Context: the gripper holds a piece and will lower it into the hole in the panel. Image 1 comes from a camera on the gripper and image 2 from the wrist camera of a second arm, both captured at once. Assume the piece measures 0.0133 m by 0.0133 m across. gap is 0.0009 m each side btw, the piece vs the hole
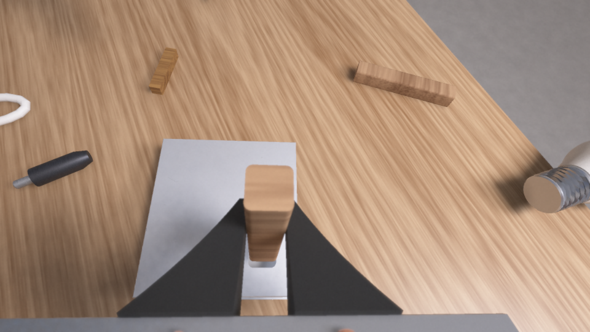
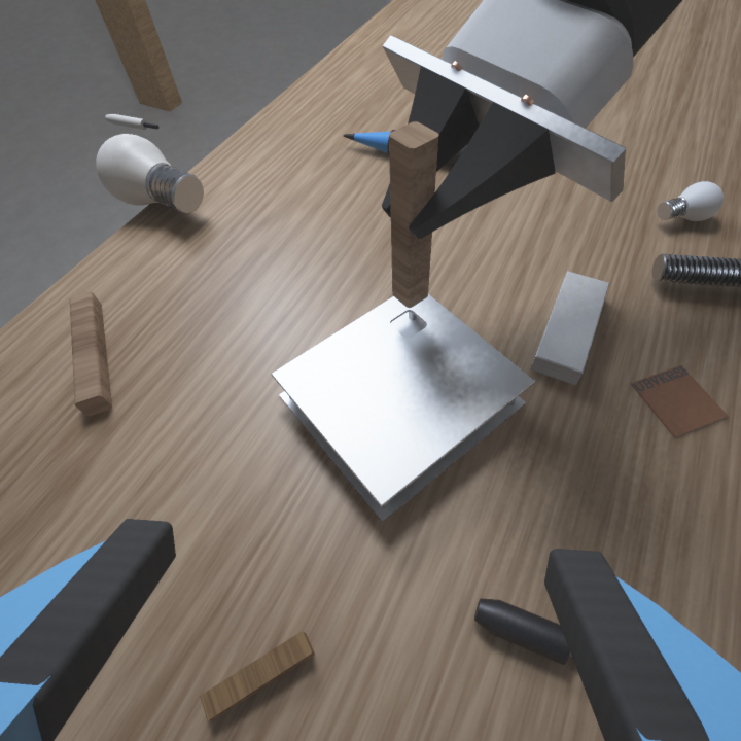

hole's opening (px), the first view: (262, 253)
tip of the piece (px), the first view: (263, 247)
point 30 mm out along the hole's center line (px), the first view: (262, 240)
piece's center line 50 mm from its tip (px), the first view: (266, 217)
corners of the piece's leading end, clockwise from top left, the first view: (250, 233), (277, 234), (276, 261), (249, 261)
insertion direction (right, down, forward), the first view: [-0.08, 0.45, 0.89]
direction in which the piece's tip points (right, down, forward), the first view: [-0.09, 0.45, 0.89]
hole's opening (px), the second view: (408, 323)
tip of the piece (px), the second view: (410, 294)
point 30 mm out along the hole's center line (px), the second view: (409, 281)
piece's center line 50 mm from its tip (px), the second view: (412, 204)
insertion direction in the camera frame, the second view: [0.04, 0.56, 0.83]
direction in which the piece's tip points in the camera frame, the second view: [0.05, 0.57, 0.82]
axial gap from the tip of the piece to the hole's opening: 20 mm
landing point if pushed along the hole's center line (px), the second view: (409, 322)
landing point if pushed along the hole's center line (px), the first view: (263, 255)
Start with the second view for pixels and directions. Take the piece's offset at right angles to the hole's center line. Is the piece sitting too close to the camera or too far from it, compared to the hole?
Too far
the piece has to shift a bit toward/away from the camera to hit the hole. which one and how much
toward, 1 mm
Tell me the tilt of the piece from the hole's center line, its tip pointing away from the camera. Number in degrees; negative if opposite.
-1
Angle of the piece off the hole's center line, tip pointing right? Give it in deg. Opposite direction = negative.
1
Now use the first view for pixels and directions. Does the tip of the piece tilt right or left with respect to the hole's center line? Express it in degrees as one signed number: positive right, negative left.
-1
